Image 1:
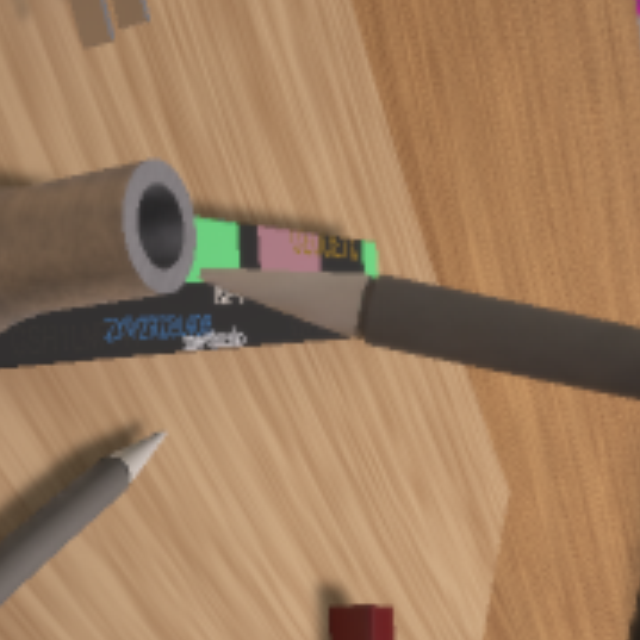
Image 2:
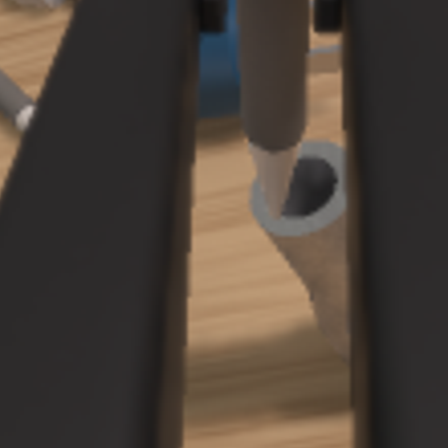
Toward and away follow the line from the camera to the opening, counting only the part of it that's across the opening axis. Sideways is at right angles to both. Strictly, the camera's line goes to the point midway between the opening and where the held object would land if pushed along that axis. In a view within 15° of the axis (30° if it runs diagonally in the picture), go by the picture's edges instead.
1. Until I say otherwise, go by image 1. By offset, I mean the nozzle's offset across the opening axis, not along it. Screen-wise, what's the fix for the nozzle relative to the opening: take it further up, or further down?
Take it further up on the screen.
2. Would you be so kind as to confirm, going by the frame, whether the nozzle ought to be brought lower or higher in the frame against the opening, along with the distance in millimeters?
Higher, 5.9 mm
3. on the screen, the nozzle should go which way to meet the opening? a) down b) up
b
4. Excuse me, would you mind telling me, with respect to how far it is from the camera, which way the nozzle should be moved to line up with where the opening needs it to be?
Farther from the camera
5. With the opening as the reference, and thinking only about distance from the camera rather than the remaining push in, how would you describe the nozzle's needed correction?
Further from the camera
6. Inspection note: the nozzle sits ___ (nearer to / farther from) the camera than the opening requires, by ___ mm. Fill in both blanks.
Nearer to, 9.6 mm
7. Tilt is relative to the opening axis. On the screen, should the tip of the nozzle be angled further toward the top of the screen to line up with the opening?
No
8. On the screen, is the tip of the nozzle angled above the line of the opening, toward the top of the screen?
Yes
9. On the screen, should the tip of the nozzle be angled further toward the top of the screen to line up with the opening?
No
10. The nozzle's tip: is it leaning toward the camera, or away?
toward
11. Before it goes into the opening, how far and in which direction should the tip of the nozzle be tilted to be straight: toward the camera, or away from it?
10° away from the camera
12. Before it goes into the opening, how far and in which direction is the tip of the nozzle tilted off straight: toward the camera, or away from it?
10° toward the camera
